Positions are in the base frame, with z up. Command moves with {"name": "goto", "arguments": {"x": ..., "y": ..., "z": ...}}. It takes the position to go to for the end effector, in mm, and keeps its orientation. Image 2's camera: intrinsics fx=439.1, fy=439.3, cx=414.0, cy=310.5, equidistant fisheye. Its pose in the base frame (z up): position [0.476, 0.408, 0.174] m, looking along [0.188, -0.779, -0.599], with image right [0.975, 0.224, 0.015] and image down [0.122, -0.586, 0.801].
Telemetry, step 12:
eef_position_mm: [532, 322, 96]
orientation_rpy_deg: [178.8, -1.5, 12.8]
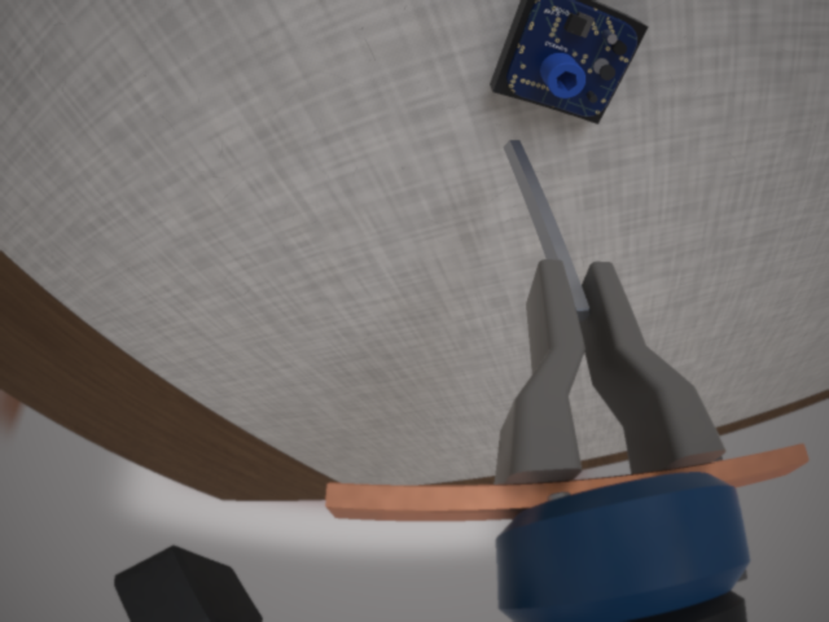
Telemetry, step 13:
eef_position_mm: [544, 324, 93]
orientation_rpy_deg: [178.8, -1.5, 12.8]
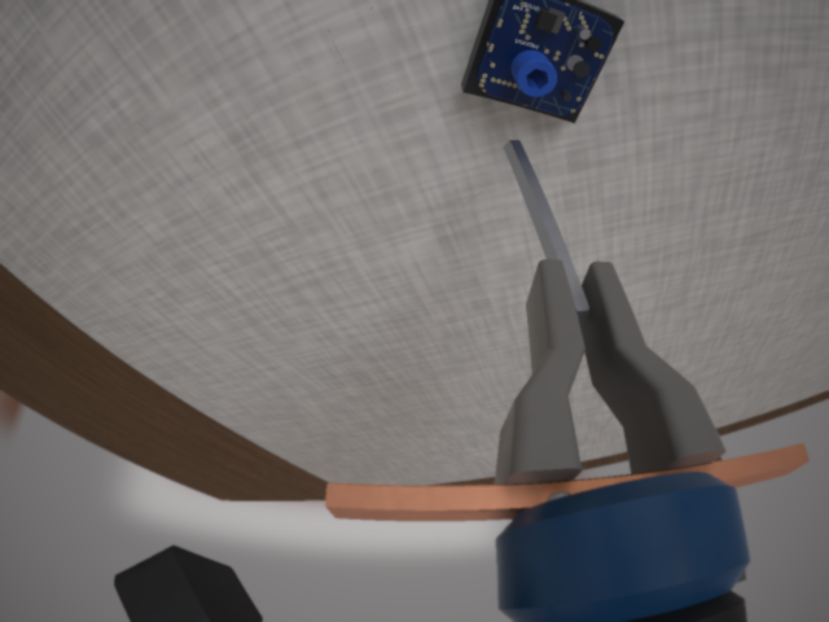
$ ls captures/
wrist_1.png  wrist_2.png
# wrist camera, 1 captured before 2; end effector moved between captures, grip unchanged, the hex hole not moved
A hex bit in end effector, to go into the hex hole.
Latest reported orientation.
[178.8, -1.5, 12.8]
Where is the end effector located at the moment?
[544, 324, 93]
